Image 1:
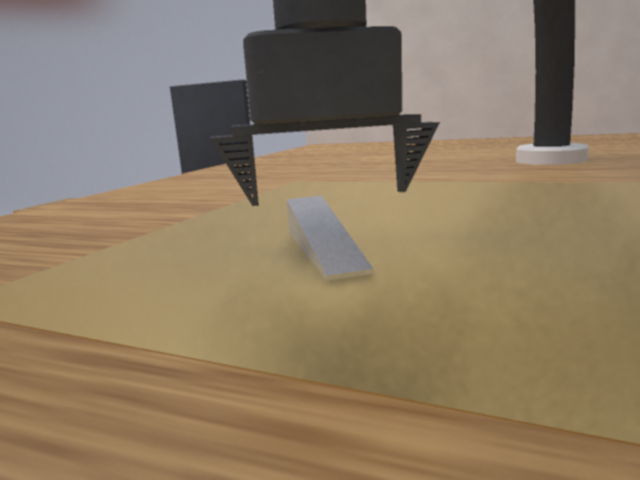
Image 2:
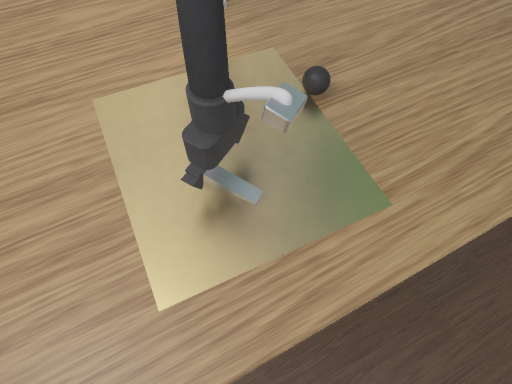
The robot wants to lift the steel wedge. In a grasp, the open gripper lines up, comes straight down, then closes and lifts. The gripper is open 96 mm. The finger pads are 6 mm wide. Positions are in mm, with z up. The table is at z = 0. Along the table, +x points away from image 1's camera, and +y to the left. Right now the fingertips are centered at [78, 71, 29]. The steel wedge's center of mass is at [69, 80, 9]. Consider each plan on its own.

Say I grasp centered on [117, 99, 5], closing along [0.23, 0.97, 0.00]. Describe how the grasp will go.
A finger catches its edge, and pushes it aside.

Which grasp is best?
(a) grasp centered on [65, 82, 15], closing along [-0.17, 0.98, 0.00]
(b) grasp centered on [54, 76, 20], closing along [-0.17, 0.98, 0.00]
(a)

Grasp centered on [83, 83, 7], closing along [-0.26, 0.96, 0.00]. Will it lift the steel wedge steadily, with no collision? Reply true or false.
true

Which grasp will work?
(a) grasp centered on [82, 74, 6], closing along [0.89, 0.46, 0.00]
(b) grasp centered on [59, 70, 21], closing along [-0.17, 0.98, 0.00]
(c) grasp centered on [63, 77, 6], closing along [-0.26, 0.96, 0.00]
(c)

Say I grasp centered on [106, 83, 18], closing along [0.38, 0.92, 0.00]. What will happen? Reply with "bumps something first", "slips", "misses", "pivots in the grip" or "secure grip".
slips

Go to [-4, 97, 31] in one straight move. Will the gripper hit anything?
No.

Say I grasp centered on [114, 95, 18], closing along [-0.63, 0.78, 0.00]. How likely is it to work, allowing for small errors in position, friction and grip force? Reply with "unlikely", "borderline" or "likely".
unlikely
